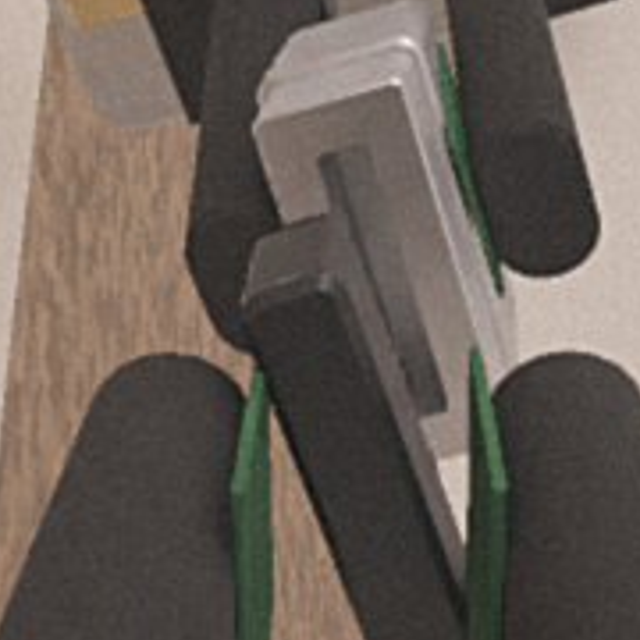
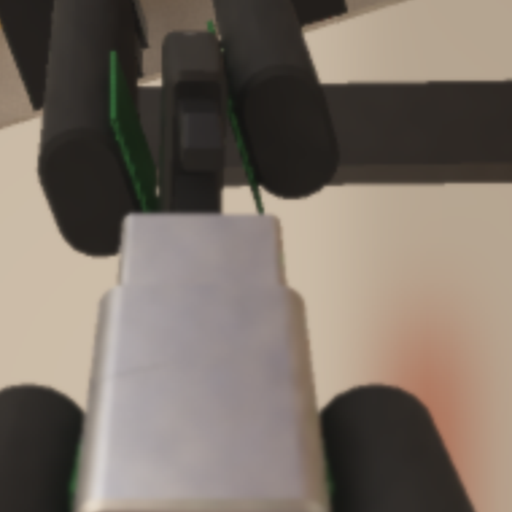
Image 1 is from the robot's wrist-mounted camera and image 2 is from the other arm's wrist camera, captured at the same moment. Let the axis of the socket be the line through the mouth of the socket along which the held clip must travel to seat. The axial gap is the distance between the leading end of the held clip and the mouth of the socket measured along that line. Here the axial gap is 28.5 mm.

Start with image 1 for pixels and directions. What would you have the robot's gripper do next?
Tilt the held clip's rear end 3° left, pivoting on its leading end. Turn it 2° clockwise, as seen from its rear end. Shift the held clip 0.7 mm right and 1.9 mm away from the camera. Then push it straight in.
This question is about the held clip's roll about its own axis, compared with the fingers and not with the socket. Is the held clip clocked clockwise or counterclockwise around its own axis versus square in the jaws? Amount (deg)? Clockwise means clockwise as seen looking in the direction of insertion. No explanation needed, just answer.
Counterclockwise, 19°
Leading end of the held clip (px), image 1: (365, 351)
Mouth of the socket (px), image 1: (384, 286)
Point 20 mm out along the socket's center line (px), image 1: (374, 344)
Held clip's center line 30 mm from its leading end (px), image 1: (365, 472)
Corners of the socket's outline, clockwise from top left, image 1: (314, 156), (367, 141), (451, 410), (400, 424)
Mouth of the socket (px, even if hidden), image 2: (201, 380)
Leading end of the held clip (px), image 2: (200, 248)
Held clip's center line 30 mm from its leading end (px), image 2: (188, 156)
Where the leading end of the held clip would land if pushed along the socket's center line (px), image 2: (199, 365)
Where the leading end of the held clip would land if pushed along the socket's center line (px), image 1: (380, 268)
